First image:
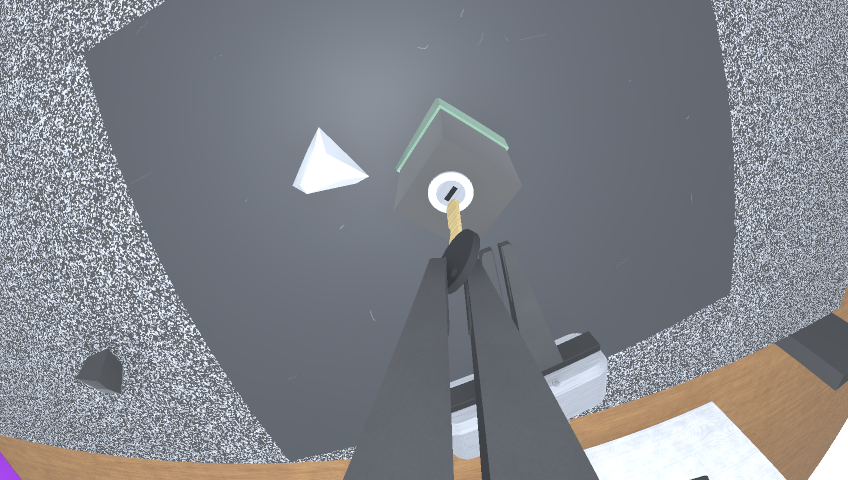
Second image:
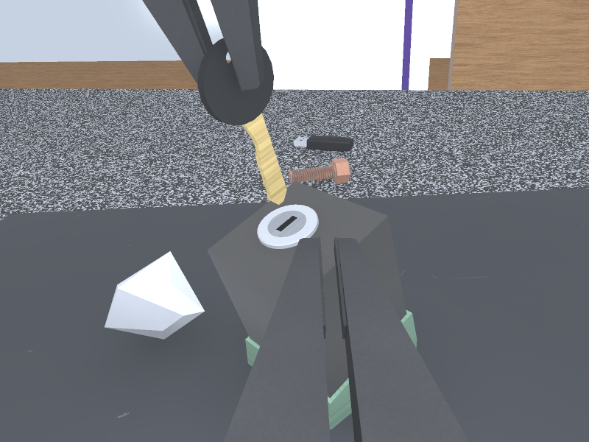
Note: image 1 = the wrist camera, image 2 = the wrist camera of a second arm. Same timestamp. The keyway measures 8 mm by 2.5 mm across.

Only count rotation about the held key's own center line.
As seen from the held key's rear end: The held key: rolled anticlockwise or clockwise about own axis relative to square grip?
Clockwise
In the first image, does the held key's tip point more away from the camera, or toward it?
Away
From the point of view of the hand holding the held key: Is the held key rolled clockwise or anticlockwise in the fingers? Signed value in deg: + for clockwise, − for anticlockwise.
32
